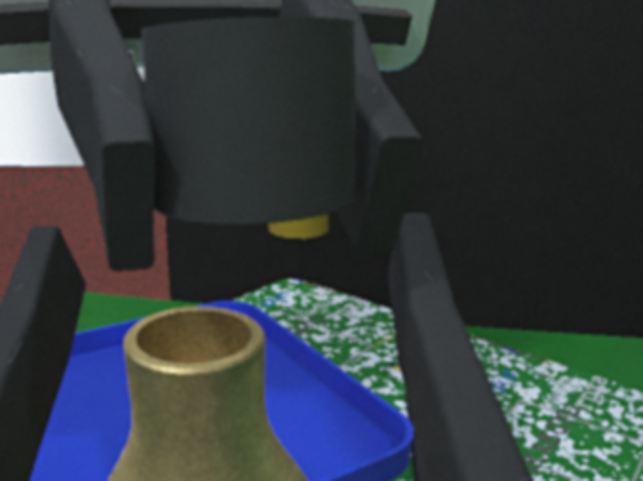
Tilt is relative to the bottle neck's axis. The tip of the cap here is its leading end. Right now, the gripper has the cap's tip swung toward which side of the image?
Right
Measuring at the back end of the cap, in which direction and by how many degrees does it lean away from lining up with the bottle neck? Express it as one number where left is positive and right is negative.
+1.8°
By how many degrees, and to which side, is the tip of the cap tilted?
1.8° to the right
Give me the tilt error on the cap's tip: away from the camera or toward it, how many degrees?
Toward the camera, 2.1°
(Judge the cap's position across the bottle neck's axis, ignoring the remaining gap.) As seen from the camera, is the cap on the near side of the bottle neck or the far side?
near
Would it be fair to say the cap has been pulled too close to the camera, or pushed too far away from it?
pulled
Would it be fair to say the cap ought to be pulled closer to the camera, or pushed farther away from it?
pushed
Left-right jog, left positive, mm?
11.4 mm
